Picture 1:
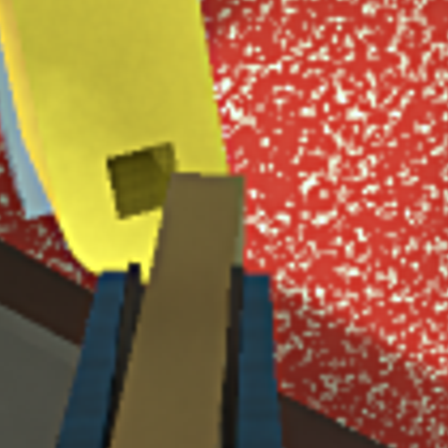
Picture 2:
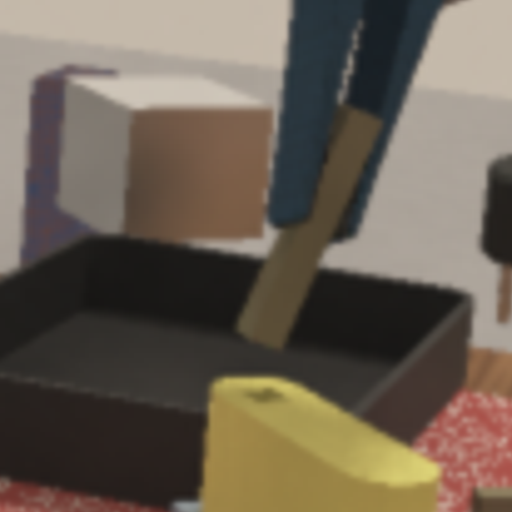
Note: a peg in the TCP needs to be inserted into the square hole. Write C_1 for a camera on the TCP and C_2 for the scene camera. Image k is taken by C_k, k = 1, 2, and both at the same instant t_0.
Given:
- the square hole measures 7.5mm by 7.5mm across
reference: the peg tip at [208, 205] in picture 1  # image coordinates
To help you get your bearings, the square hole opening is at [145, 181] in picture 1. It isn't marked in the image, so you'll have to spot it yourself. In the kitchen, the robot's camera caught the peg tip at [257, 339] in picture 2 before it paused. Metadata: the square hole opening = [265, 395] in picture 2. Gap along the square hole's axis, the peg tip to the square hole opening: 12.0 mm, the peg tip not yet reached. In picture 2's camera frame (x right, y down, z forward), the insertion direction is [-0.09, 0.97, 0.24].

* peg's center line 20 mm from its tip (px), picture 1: [193, 304]
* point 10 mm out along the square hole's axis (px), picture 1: [169, 219]
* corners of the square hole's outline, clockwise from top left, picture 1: [105, 158], [172, 140], [184, 202], [118, 220]
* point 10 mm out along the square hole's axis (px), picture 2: [270, 346]
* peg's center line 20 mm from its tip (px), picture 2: [299, 246]
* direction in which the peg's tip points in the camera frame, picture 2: [-0.41, 0.91, 0.09]
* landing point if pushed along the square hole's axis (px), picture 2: [252, 398]
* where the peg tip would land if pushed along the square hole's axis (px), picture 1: [176, 160]
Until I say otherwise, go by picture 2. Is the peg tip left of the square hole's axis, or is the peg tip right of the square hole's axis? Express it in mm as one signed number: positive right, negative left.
-2.6
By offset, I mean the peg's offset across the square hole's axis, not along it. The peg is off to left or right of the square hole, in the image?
Left
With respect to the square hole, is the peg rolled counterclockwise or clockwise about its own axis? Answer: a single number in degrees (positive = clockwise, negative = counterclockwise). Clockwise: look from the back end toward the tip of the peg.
9
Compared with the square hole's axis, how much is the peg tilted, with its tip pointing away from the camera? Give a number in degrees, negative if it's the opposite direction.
-8
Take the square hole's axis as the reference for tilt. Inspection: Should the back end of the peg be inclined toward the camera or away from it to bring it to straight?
The back end should be inclined 8° toward the camera.
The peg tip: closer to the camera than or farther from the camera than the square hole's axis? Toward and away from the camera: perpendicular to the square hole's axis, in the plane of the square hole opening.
closer
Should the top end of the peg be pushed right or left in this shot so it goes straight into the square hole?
Left.
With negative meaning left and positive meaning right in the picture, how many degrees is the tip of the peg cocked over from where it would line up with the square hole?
-19°
